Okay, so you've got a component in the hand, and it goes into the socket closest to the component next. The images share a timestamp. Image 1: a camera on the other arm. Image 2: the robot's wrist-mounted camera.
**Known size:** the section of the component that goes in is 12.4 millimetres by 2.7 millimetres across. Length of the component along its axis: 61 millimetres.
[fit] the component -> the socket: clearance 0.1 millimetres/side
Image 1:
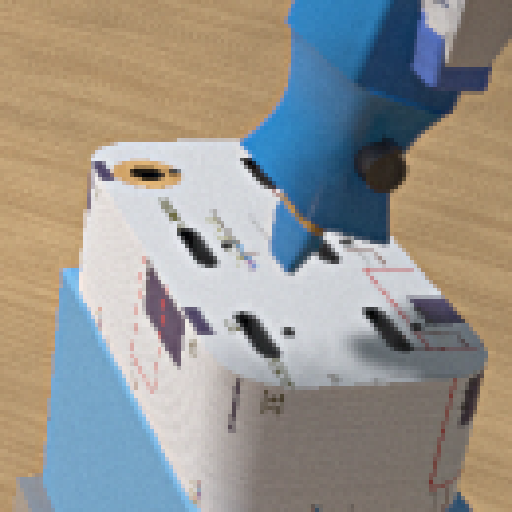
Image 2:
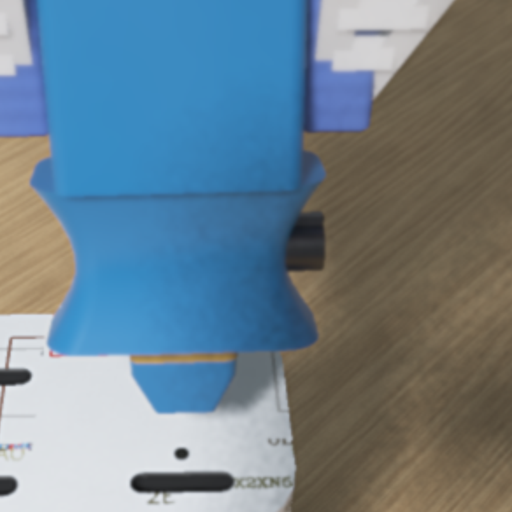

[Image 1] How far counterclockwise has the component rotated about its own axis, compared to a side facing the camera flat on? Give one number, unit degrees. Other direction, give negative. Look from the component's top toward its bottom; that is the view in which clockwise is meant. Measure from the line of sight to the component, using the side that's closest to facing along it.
29
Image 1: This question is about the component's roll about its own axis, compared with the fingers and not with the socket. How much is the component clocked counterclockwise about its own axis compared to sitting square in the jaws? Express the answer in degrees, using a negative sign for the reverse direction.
0
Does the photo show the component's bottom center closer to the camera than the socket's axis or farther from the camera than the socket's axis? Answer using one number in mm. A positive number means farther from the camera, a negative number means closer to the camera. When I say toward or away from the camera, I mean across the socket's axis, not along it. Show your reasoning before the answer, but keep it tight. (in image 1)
Image 1: bottom at [281, 262], socket at [257, 334]
Image 2: bottom at [185, 410], socket at [182, 482]
Let g be the gap along the axis, d the offset away from image 1's camera, and s the offset to the right in image 1
s ≈ 1.7 mm
In image 1 it looks 10.1 mm out along the axis: 0.88 g + 0.47 d = 10.1
In image 2 it looks 0.5 mm across the axis (right is positive): -0.91 d + 0.41 s = 0.5
Solving: g = 11.4 mm, d = 0.2 mm
So: 0.2
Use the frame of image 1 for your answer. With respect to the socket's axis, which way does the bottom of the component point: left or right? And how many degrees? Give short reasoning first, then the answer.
Bottom at [281, 262]
30 mm back along its center line: [368, 61]
If it were straight, that would be at [314, 53]
The difference has a component of 55.3 px right
At about 7.81 px/mm, that's 55.3 / 7.81 = 7.1 mm
Its top leans asin(7.1 / 30) = 14° that way, so its bottom points left
So: 14° left
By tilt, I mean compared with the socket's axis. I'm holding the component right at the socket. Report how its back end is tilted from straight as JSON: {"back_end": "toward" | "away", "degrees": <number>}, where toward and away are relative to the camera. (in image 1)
{"back_end": "away", "degrees": 7}
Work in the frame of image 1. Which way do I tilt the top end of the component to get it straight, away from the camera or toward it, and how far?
Toward the camera, 7 degrees
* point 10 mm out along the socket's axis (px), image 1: [267, 270]
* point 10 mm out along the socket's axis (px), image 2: [181, 427]
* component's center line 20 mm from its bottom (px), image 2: [180, 253]
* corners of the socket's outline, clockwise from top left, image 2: [133, 474], [230, 472], [232, 490], [132, 492]
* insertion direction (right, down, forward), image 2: [0.00, 0.70, 0.71]
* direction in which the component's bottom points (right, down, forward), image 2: [0.02, 0.86, 0.50]
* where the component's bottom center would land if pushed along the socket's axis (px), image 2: [185, 471]
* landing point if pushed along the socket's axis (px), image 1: [269, 336]
